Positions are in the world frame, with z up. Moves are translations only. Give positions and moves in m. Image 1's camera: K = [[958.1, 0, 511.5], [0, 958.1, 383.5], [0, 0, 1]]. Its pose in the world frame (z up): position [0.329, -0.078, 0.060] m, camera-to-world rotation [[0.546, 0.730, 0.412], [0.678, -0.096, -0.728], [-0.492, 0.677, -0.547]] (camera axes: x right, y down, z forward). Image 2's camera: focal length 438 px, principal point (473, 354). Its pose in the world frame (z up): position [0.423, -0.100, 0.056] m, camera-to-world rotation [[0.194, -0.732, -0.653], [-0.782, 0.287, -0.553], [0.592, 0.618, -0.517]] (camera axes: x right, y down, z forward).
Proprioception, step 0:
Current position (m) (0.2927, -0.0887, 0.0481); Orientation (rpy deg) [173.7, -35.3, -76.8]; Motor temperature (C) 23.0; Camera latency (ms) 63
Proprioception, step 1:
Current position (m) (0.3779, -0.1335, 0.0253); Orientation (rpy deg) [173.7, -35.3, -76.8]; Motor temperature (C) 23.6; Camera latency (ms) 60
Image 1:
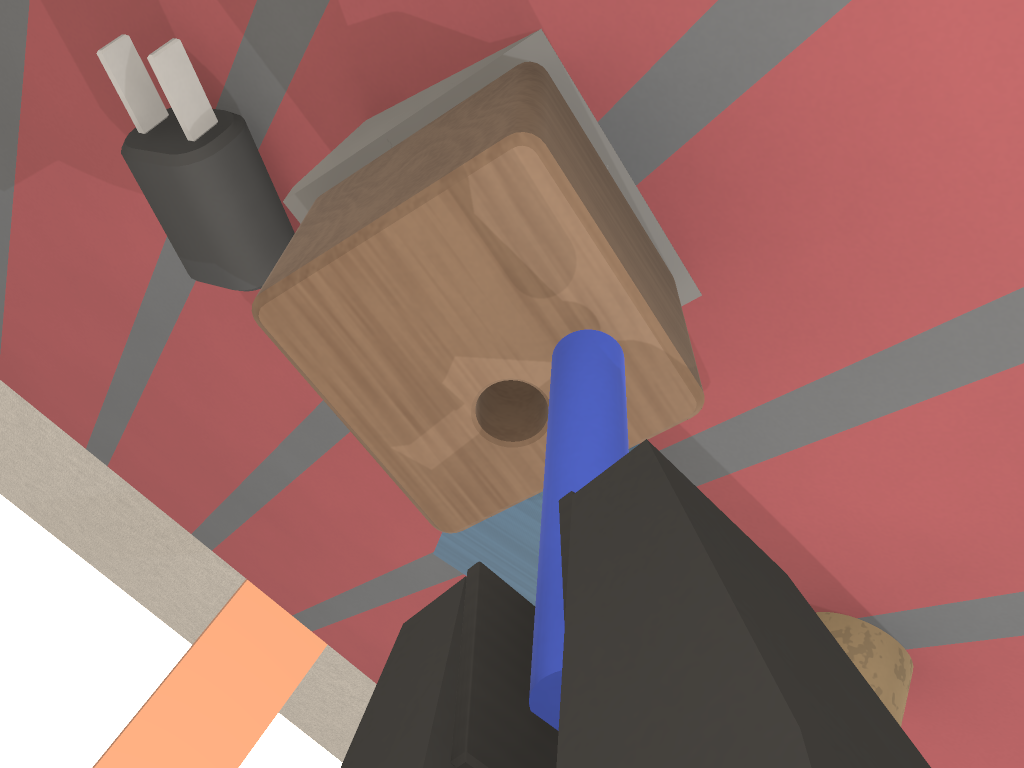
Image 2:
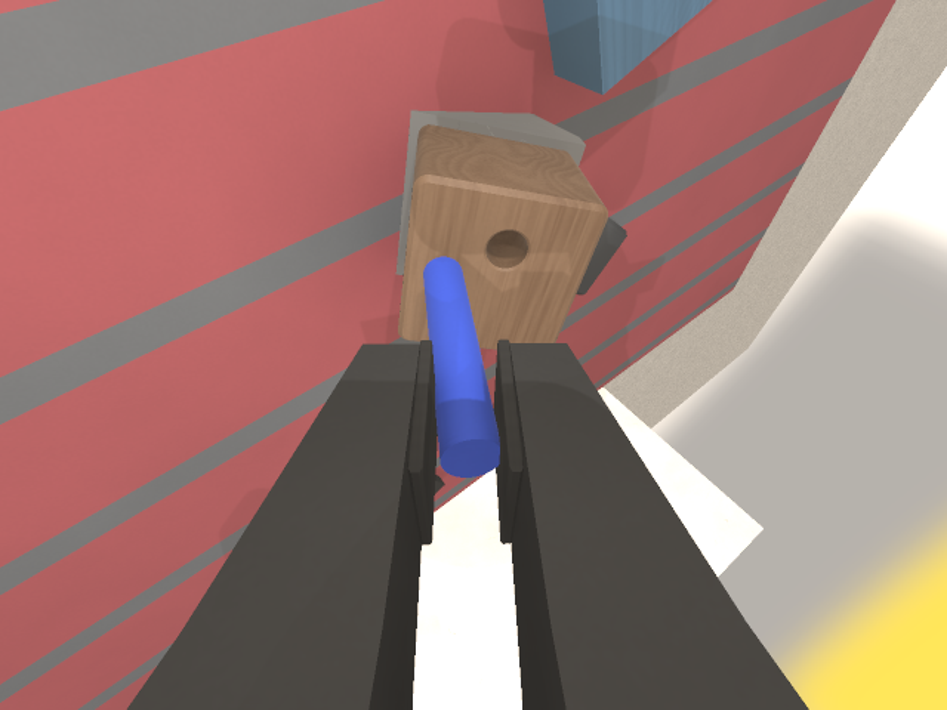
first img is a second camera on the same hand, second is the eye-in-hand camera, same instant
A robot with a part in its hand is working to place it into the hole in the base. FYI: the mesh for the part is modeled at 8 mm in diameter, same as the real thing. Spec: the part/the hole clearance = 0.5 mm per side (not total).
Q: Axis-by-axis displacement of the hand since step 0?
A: (0.0852, -0.0448, -0.0228)
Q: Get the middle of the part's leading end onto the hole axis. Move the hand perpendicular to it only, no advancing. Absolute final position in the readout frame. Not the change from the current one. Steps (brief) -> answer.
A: Now at (0.3779, -0.1335, 0.0253)
Move by (0.0043, -0.0110, 0.0072)
x: 0.3779 + 0.0043 = 0.3822
y: -0.1335 - 0.0110 = -0.1445
z: 0.0253 + 0.0072 = 0.0325
=> (0.3822, -0.1445, 0.0325)
